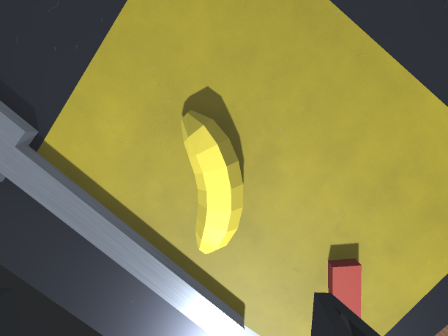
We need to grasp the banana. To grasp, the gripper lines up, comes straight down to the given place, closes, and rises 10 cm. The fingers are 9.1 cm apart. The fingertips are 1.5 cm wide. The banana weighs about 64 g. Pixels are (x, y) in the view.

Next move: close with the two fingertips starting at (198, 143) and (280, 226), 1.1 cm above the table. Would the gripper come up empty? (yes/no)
yes
